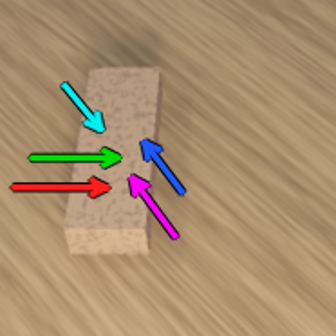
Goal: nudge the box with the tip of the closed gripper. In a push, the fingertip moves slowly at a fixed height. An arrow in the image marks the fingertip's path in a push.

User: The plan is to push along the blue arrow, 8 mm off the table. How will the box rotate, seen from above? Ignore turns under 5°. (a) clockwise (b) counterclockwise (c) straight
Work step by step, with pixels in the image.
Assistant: The push goes from (182, 192) to (144, 142).
In the image, it goes mostly up.
The center of mass is at (117, 154). Projected to the push's height, it's at (118, 159).
The push's line passes right of the center of mass.
Pushing up, right of the center of mass, turns it counterclockwise.
Answer: b
